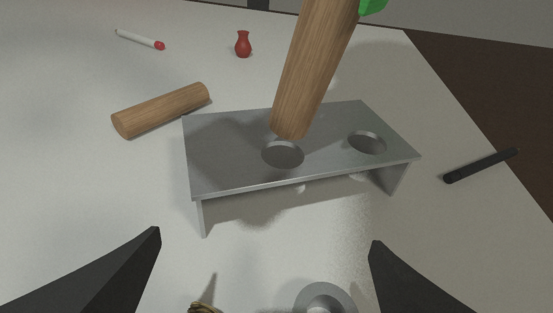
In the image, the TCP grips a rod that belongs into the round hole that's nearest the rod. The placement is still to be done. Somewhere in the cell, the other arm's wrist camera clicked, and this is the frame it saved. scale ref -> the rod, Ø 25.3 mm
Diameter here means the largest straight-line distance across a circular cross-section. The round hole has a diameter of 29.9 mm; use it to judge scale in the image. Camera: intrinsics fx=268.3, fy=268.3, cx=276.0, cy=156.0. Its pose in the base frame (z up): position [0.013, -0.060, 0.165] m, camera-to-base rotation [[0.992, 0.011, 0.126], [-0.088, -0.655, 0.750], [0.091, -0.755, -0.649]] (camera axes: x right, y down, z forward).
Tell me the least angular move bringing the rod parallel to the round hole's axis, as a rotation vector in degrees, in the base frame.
[-9, -8, 0]

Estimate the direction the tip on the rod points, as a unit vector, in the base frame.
[-0.13, 0.16, -0.98]

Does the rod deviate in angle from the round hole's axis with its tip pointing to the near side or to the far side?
far side

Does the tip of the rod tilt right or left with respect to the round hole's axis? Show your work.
Tip at x=288, y=125
50 mm back along its center line: x=315, y=50
If it were straight, that would be at x=300, y=41
The difference has a component of 16.6 px right
At about 2.05 px/mm, that's 16.6 / 2.05 = 8.1 mm
Its tail end leans asin(8.1 / 50) = 9° that way, so its tip points left
So: left

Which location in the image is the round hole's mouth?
x=282, y=154

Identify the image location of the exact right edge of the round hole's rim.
x=304, y=157

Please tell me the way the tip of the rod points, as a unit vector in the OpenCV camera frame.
[-0.23, 0.63, 0.74]

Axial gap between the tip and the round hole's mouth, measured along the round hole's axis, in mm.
24.5 mm
